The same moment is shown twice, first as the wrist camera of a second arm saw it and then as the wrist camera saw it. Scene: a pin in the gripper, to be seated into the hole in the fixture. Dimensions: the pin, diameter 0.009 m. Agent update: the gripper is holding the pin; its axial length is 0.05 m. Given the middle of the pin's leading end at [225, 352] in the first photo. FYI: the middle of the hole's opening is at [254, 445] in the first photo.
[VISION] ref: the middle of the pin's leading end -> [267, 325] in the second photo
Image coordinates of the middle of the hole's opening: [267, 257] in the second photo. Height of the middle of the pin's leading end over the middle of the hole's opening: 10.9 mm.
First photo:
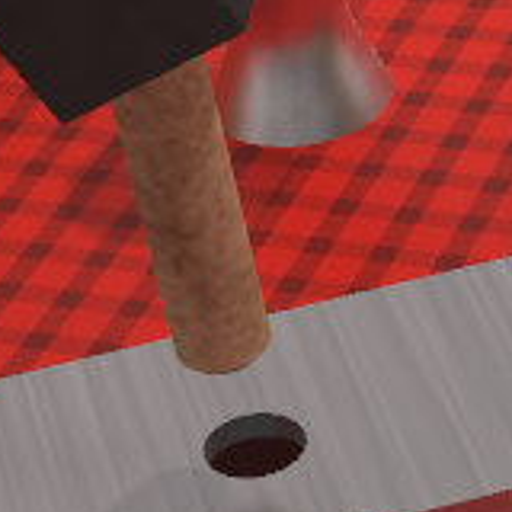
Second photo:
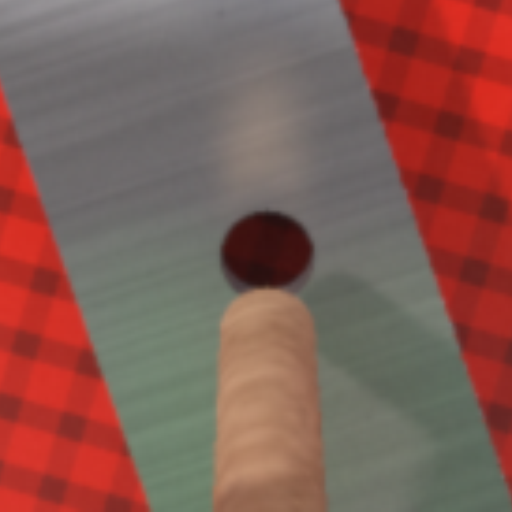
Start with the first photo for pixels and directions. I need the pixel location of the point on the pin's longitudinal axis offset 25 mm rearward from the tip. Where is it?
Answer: [169, 126]
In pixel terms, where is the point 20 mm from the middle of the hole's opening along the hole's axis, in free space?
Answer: [226, 272]
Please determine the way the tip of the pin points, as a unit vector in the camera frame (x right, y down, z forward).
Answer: [0.15, 0.83, 0.54]
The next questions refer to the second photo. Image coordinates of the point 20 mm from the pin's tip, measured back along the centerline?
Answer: [269, 473]
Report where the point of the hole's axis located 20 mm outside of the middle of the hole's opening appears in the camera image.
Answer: [268, 366]
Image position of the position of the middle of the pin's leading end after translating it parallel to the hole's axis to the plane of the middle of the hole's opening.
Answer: [266, 269]
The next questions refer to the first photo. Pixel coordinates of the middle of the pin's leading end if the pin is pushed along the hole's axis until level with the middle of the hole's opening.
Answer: [241, 445]
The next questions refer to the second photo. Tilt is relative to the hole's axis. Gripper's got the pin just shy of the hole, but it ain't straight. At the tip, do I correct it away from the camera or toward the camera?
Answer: Away
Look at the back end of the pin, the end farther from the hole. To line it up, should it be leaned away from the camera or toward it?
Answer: Toward it
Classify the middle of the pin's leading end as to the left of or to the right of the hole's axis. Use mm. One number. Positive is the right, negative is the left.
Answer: -0.1
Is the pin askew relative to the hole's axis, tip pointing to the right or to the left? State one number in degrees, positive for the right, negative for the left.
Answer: 0
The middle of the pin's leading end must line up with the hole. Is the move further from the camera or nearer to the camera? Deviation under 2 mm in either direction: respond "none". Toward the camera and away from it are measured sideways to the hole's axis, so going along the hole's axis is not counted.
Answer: none
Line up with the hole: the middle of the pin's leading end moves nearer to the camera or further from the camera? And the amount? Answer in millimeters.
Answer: nearer, 1.3 mm
